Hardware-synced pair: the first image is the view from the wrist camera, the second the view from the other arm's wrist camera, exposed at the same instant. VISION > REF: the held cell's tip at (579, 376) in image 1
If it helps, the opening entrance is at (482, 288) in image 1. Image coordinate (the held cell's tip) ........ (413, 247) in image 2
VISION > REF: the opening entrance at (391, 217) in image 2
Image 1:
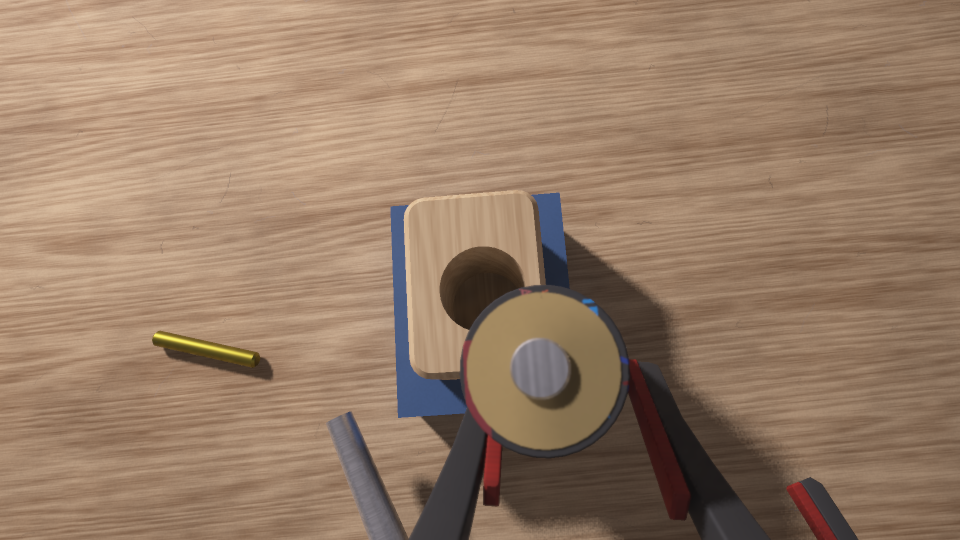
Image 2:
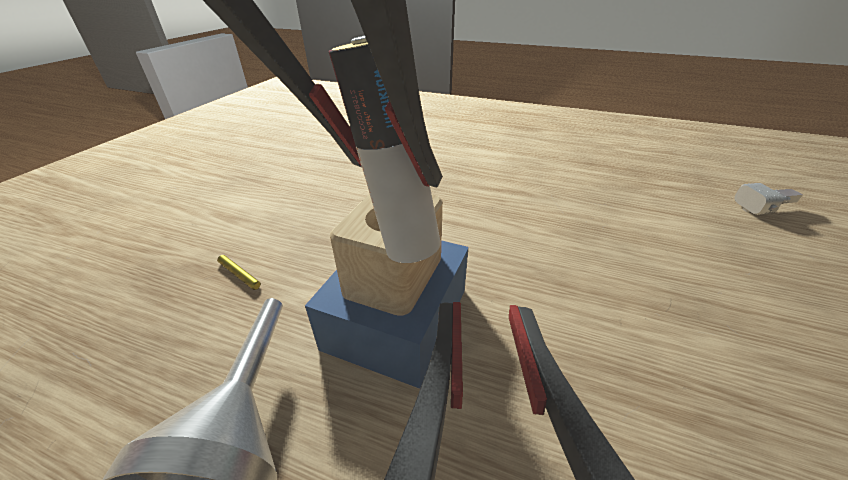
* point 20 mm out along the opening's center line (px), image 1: (479, 274)
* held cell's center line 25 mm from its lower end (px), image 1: (571, 374)
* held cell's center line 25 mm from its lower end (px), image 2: (399, 188)
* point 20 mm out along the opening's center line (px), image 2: (388, 178)
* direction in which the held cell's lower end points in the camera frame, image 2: [0.18, 0.82, 0.54]
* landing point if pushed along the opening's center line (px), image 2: (414, 262)
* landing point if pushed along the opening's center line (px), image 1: (575, 376)

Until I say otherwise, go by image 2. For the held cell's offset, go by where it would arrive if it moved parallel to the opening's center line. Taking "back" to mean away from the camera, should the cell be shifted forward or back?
back

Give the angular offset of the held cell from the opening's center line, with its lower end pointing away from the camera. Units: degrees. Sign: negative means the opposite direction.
-6

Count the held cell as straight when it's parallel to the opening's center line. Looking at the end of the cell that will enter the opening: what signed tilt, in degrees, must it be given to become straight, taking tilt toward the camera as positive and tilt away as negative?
-6°

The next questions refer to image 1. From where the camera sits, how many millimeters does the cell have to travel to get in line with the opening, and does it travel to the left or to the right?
24.2 mm, to the left

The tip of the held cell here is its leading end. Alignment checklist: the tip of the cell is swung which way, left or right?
right

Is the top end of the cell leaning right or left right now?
Left
